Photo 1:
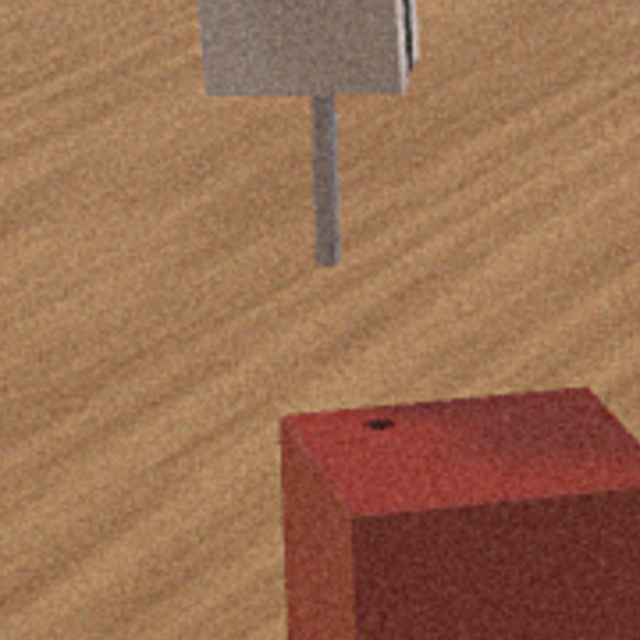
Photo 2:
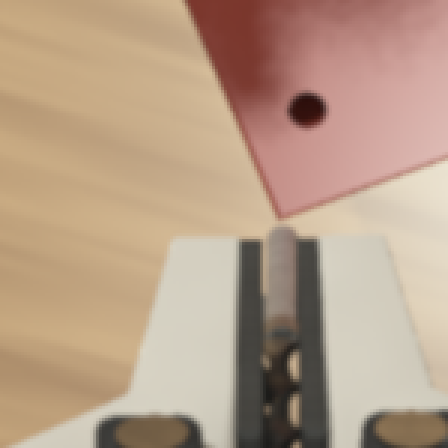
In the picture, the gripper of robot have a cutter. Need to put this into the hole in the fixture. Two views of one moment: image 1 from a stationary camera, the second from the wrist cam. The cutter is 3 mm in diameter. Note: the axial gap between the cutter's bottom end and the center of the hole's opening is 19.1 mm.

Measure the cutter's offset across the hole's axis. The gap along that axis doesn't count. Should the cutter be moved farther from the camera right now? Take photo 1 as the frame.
No
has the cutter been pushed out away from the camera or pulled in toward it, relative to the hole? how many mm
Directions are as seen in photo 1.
pushed out away from the camera, 3.5 mm
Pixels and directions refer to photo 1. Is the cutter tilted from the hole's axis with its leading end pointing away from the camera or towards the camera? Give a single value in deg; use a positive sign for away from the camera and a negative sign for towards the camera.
-0.6
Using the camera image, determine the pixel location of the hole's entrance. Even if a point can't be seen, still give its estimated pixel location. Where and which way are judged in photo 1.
(379, 424)
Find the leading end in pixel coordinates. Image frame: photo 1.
(328, 263)
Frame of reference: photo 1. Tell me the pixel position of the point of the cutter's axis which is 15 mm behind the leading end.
(324, 139)
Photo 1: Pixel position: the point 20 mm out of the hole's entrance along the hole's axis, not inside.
(374, 263)
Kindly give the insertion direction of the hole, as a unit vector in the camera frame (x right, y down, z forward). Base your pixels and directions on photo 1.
[-0.03, 0.92, 0.39]
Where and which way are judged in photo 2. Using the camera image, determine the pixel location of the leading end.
(282, 238)
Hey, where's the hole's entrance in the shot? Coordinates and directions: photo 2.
(307, 110)
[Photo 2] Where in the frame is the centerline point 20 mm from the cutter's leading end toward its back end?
(282, 334)
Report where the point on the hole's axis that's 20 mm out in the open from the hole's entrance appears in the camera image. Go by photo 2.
(311, 184)
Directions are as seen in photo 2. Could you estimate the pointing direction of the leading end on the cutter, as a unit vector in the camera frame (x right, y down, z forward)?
[0.00, -0.44, 0.90]
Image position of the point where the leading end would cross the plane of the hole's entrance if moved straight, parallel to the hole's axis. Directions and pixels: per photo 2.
(280, 164)
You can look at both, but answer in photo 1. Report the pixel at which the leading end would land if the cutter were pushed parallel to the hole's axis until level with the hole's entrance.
(333, 415)
